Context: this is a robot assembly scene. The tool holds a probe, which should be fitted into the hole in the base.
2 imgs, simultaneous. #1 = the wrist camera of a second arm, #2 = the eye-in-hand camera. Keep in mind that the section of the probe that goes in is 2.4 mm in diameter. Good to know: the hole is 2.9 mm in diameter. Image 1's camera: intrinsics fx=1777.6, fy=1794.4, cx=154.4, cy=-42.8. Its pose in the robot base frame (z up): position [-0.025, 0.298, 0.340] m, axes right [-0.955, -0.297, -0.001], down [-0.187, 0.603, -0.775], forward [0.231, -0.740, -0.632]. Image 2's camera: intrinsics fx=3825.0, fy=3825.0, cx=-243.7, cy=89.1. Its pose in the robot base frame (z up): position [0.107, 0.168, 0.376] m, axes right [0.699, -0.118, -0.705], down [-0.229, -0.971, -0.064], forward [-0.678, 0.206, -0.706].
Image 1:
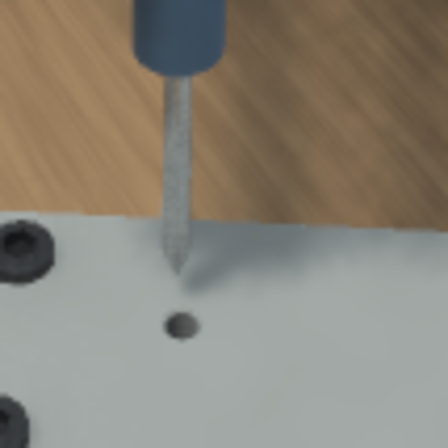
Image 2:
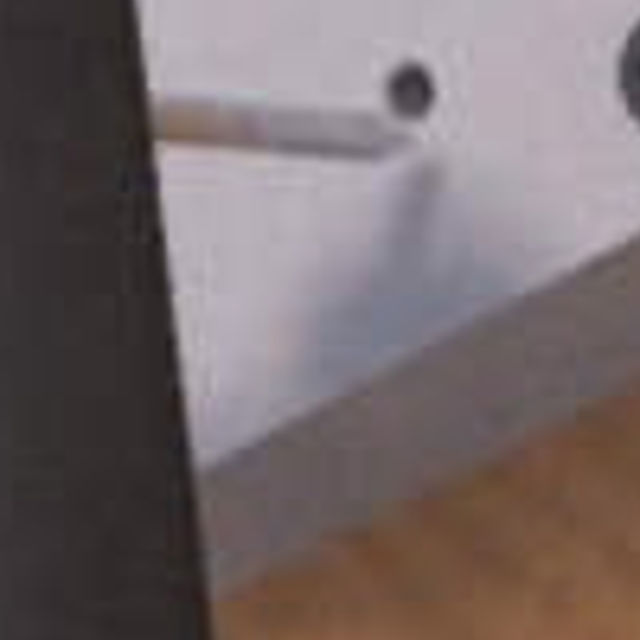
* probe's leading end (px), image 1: (175, 276)
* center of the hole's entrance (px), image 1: (181, 323)
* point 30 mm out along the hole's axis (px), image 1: (185, 62)
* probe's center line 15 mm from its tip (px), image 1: (177, 152)
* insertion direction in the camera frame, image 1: [0.00, 0.78, 0.63]
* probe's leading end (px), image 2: (413, 142)
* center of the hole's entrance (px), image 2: (407, 93)
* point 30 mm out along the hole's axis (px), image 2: (6, 50)
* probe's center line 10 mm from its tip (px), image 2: (288, 130)
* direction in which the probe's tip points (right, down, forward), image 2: [0.71, 0.06, 0.71]
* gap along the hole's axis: 2 mm
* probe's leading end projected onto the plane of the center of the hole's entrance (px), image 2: (440, 144)
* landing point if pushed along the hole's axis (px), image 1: (175, 294)

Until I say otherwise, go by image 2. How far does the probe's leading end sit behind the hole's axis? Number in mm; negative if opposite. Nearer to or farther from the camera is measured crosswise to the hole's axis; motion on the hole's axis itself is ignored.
-2

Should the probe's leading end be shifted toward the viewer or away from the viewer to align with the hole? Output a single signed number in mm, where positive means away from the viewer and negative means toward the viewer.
2

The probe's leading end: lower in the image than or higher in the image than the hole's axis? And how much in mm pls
2 mm lower

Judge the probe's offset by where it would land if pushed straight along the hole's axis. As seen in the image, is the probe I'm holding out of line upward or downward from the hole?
downward
